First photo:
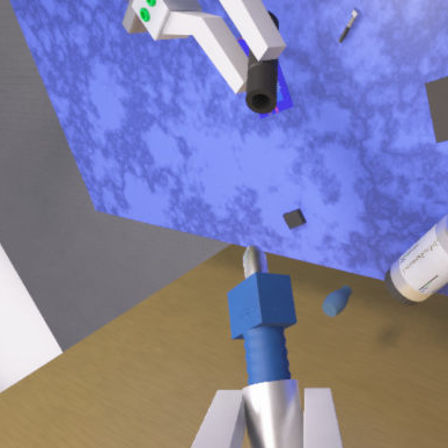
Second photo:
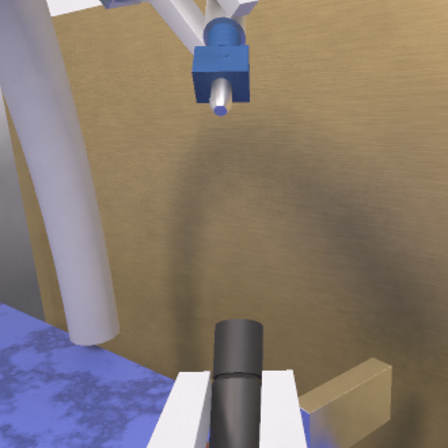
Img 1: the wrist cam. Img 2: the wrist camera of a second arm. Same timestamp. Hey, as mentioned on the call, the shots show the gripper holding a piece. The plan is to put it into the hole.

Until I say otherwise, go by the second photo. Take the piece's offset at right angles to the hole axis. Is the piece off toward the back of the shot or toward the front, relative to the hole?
Toward the front
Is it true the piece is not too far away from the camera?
Yes
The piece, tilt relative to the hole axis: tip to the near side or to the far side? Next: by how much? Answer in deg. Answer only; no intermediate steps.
Near side, 10 degrees
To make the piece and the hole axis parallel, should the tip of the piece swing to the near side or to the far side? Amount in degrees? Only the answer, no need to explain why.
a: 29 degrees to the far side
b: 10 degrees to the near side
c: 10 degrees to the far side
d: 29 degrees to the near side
c
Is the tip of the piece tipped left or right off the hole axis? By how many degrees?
0 degrees
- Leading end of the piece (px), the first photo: [253, 248]
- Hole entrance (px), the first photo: [261, 102]
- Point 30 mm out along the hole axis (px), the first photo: [258, 165]
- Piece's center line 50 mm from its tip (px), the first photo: [274, 418]
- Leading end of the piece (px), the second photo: [220, 110]
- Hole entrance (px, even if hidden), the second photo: [239, 326]
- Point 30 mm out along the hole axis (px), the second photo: [242, 223]
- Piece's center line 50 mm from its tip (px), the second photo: [225, 24]
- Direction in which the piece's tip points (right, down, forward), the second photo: [0.05, 0.81, -0.59]
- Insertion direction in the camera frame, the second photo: [0.02, 0.89, -0.45]
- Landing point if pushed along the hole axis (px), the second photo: [208, 322]
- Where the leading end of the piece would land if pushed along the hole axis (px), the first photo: [261, 84]
